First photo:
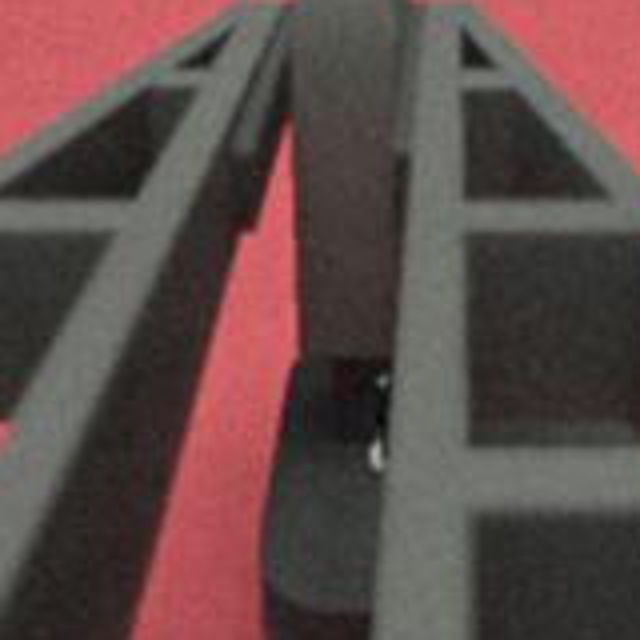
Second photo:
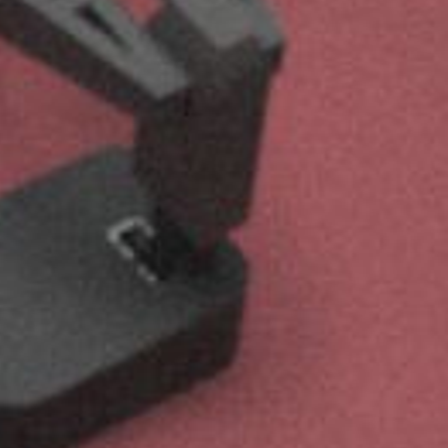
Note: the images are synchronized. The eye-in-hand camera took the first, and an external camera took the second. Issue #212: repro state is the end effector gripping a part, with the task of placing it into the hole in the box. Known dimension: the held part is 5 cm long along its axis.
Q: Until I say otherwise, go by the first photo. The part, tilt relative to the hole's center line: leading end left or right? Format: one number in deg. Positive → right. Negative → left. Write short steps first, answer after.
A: Leading end at (359, 403)
30 mm back along its center line: (355, 136)
If it were straight, that would be at (355, 136)
The difference has a component of 0.0 px left
At about 10.51 px/mm, that's 0.0 / 10.51 = 0.0 mm
Its back end leans asin(0.0 / 30) = 0° that way
So: 0
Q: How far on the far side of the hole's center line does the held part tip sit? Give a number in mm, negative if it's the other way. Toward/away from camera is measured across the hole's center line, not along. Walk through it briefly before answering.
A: The first photo: leading end at (359, 403), hole at (405, 420)
The second photo: leading end at (182, 249), hole at (147, 252)
Let g be the gap along the axis, d the offset away from the first photo's camera, and s the offset to the right in the first photo
s ≈ -4.7 mm
In the first photo it looks 1.8 mm out along the axis: 0.77 g + 0.63 d + 0.01 s = 1.8
In the second photo it looks 1.0 mm out along the axis: 0.67 g - 0.54 d - 0.51 s = 1.0
Solving: g = 0.1 mm, d = 2.8 mm
So: 2.8
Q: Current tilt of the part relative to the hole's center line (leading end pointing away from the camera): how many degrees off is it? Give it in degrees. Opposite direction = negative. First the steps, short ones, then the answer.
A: If it were straight, the part would be seen about 51° from end-on
It's seen about 51° from end-on
Its back end leans 51 - 51 = 0°
So: 0
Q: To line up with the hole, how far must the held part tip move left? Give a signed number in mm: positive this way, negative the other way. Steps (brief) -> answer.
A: Leading end at (359, 403), hole at (405, 420)
Gap along the axis ≈ 0.2 mm
Pushed straight in, it lands at (359, 404)
Its miss has a component of 46.4 px left
Scale that way ≈ 9.9 px/mm
Offset = 46.4 / 9.9 = 4.7 mm
So: -4.7
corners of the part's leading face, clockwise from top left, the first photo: (342, 365), (384, 365), (377, 444), (331, 445)
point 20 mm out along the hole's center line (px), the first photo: (405, 244)
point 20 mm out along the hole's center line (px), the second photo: (158, 164)
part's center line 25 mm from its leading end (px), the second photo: (197, 137)
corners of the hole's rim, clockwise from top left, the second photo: (111, 234), (137, 220), (184, 272), (158, 285)
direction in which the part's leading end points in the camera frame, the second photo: [0.00, 0.56, 0.83]
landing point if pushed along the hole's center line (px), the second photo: (182, 250)
